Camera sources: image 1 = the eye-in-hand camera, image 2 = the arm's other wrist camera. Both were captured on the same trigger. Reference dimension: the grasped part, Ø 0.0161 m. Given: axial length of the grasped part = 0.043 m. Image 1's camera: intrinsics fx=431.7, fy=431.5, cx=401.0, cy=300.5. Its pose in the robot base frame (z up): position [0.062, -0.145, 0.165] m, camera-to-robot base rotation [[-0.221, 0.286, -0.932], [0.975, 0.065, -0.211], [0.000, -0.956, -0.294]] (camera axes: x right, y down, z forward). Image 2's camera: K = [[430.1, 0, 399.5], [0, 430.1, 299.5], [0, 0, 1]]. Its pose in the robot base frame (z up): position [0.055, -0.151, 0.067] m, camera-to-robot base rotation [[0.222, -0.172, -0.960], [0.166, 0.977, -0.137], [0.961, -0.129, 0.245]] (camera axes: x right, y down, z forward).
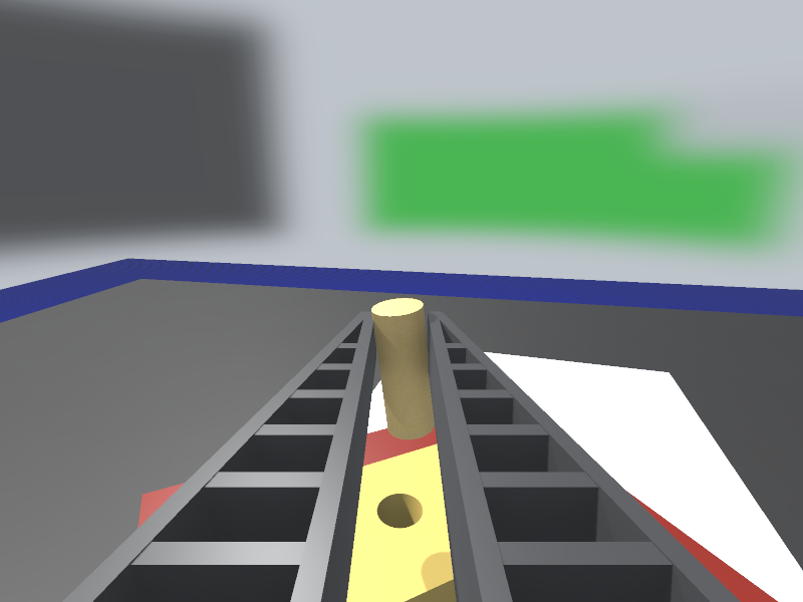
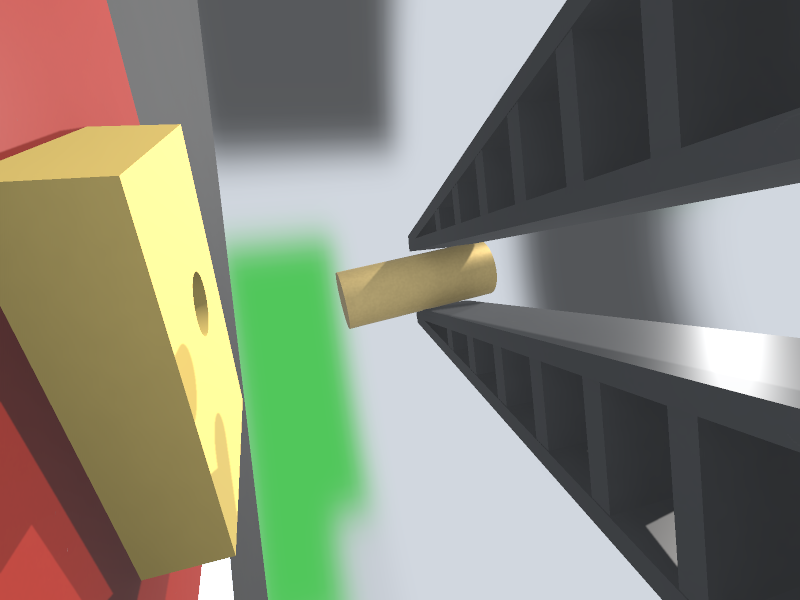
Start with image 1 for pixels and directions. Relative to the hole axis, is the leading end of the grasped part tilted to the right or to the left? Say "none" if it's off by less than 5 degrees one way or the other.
Right
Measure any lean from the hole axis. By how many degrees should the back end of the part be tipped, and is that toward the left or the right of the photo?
6°, toward the right.
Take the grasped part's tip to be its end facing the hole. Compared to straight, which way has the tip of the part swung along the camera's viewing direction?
Away from the camera
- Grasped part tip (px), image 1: (411, 424)
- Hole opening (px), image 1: (399, 509)
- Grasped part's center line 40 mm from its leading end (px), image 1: (398, 315)
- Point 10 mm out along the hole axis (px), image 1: (399, 487)
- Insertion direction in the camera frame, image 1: [0.00, 0.96, 0.29]
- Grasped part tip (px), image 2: (342, 300)
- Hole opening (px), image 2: (201, 304)
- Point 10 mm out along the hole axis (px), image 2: (242, 299)
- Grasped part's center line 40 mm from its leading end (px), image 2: (474, 269)
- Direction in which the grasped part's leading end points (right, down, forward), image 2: [-0.95, 0.23, -0.21]
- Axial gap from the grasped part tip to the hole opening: 36.0 mm
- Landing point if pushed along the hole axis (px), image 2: (203, 319)
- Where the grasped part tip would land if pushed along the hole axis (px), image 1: (410, 510)
